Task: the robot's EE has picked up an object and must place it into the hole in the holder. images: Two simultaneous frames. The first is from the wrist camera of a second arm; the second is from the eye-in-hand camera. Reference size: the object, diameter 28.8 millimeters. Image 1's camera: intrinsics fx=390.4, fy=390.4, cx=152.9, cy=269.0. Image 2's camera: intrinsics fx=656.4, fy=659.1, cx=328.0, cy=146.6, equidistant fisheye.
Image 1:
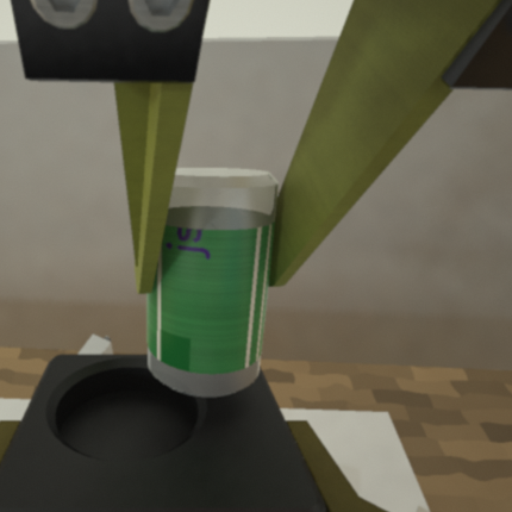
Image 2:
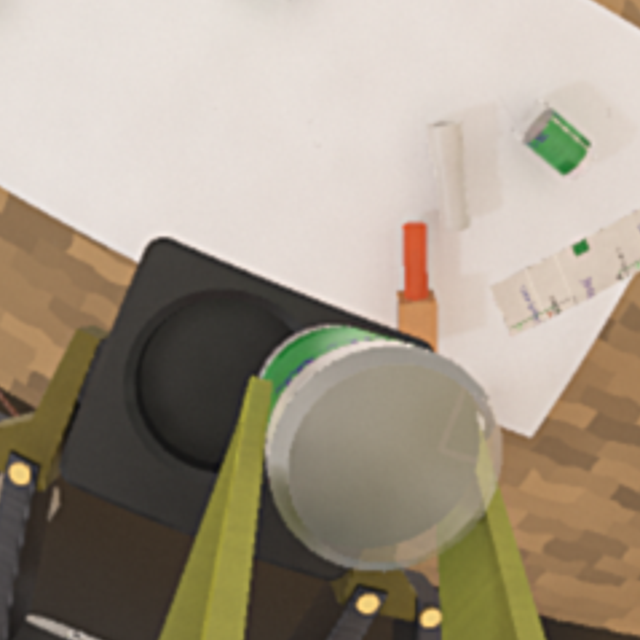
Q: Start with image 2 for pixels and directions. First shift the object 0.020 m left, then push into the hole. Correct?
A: Yes. It's already straight, so go ahead.
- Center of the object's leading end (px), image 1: (202, 367)
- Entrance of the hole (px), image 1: (127, 399)
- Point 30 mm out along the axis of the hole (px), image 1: (124, 288)
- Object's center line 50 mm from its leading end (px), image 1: (212, 172)
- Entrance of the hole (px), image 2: (223, 389)
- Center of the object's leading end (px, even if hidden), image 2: (331, 399)
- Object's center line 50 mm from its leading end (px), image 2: (394, 466)
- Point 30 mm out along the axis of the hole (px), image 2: (219, 418)
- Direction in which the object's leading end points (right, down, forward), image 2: [-0.14, 0.21, 0.97]
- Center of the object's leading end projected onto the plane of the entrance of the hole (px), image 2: (327, 395)
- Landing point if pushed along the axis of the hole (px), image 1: (201, 384)
